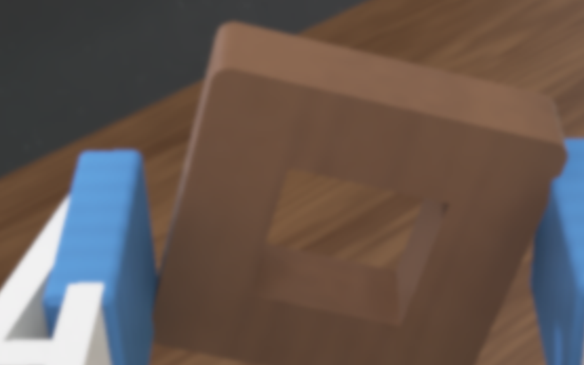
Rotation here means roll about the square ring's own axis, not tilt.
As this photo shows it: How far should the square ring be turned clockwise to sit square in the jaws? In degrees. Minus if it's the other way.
-17

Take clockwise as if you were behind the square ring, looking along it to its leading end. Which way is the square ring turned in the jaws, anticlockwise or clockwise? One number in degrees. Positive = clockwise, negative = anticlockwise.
17
